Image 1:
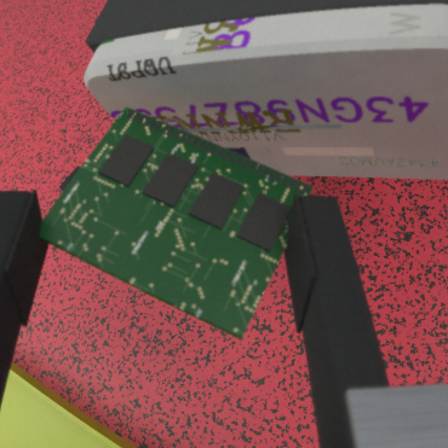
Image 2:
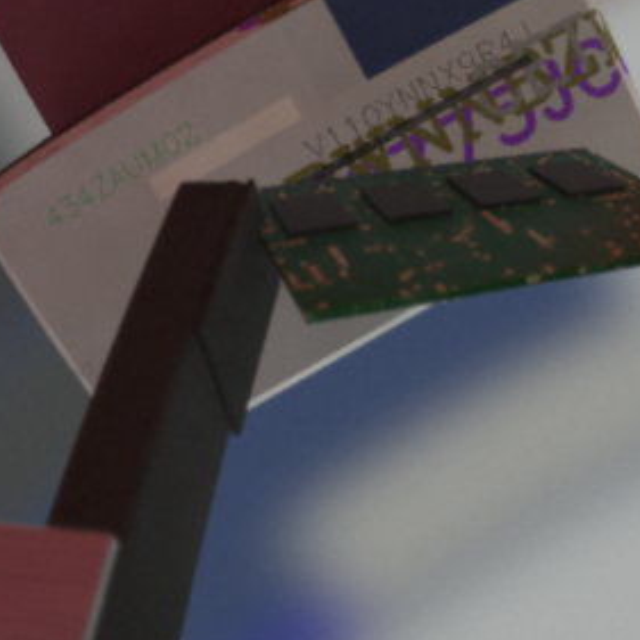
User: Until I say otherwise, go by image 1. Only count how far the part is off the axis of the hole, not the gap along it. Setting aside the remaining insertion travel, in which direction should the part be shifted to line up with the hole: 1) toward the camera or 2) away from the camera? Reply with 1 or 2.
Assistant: 2
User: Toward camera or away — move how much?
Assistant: 3 mm away from the camera.
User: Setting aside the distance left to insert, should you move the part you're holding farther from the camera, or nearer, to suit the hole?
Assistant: Farther
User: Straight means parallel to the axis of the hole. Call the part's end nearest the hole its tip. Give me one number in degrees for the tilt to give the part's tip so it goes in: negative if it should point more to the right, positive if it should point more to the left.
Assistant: +12°
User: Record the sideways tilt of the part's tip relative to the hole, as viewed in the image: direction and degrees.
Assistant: Right, 12°
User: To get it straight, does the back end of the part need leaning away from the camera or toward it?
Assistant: Away from the camera
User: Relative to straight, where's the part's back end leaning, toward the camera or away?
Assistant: It's leaning toward the camera.
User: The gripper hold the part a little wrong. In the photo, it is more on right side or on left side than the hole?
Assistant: Left side
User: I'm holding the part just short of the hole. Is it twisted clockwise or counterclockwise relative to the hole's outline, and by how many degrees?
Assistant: Clockwise, 26 degrees.
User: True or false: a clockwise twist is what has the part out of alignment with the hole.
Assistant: True
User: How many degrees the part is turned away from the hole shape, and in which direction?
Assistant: 26° clockwise
